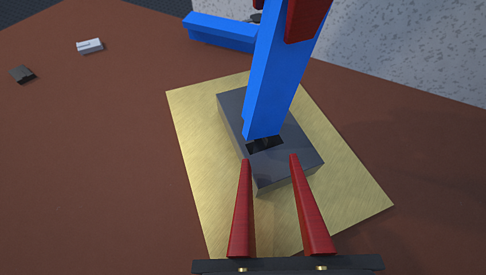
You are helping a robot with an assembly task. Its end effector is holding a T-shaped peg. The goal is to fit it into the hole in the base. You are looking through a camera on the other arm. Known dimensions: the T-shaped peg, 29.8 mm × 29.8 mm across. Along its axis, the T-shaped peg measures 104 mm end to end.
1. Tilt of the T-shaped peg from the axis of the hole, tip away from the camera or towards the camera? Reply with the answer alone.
towards
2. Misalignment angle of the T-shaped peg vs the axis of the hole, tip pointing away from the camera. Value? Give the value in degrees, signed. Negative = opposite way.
-15.1
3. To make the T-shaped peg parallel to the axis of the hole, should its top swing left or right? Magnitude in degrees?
5.7 degrees left
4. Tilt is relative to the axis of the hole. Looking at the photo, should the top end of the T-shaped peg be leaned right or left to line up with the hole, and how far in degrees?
Left, 5.7°
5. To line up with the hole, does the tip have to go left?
no
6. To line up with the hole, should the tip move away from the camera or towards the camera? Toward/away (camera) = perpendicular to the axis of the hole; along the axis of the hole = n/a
towards
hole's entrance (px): [259, 134]
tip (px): [254, 125]
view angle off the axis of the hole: 33.5 degrees
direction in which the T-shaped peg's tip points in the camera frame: [-0.16, 0.69, 0.70]
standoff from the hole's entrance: 7 mm
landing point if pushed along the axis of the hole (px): [254, 130]
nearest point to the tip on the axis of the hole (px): [260, 129]
